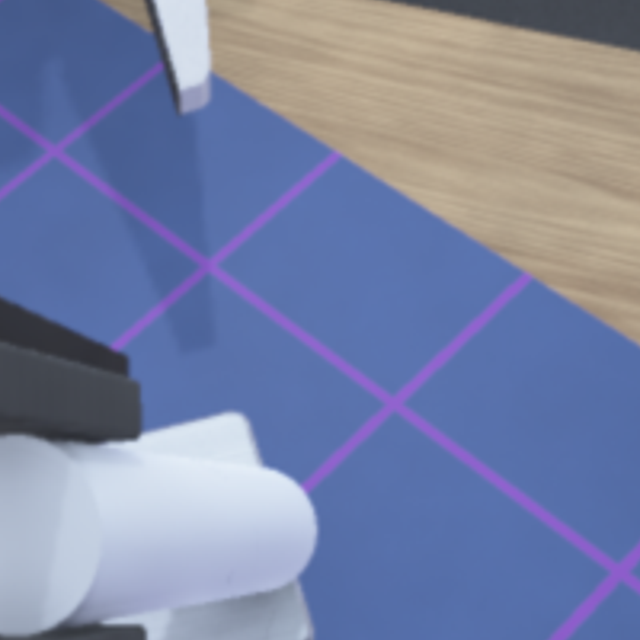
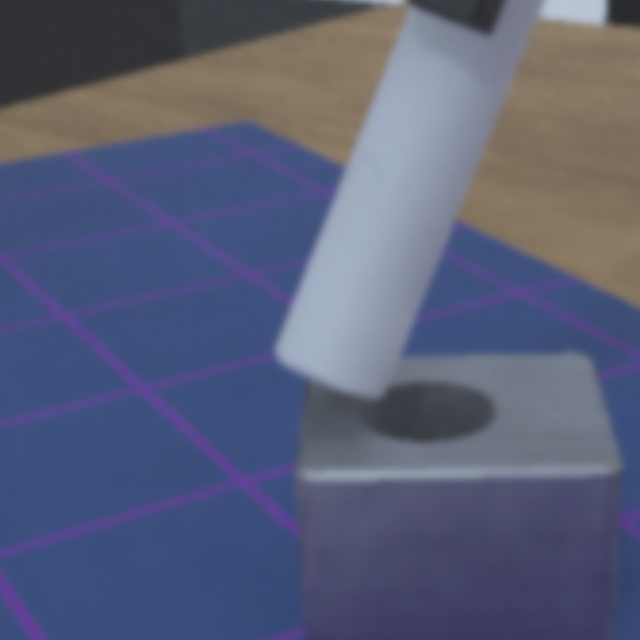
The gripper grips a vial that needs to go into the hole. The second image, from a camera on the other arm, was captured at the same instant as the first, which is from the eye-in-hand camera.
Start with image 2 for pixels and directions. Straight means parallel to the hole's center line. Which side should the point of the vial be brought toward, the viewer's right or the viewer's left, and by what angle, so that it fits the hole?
The viewer's right, 23.9°
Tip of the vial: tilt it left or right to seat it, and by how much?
Right by 23.9°
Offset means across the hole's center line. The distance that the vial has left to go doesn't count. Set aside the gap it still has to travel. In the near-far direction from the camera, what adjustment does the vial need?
Move it nearer the camera.
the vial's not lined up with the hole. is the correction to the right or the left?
to the right
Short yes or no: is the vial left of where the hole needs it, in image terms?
Yes
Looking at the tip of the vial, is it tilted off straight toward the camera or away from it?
Toward
